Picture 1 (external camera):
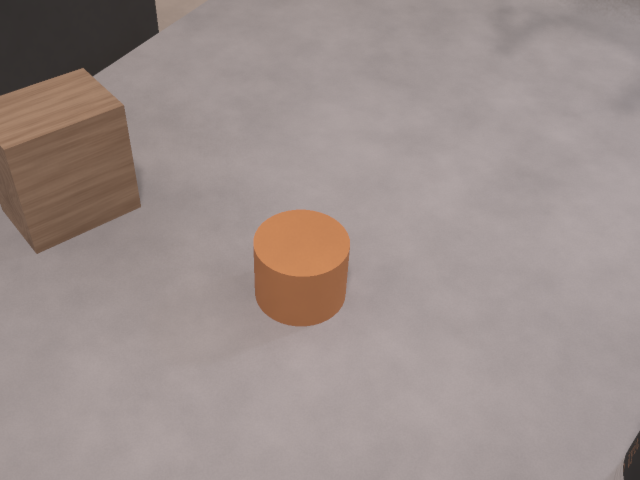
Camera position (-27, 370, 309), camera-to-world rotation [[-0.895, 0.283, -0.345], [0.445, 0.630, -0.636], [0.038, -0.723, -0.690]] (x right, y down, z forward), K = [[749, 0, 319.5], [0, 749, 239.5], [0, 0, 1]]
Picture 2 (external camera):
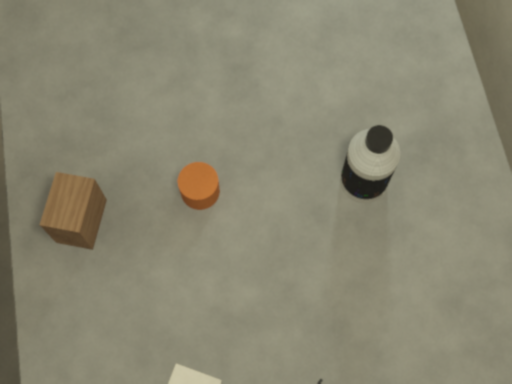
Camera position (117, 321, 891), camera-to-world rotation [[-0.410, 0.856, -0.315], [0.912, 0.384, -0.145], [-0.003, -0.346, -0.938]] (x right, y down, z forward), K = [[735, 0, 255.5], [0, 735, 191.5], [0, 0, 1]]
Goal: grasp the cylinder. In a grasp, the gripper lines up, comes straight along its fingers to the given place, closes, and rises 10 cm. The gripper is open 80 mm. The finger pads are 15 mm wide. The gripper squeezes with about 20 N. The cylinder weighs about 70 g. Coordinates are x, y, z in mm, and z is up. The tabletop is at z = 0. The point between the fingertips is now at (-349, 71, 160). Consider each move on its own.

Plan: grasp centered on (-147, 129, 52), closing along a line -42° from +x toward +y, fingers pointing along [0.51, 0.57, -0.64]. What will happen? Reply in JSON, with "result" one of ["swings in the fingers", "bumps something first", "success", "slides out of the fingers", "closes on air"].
{"result": "closes on air"}

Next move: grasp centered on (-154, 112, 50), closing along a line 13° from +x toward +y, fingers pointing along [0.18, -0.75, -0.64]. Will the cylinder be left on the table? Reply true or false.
true

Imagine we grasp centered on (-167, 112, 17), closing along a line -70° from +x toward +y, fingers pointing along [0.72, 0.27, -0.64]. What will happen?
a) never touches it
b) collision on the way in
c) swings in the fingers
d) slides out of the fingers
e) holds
e
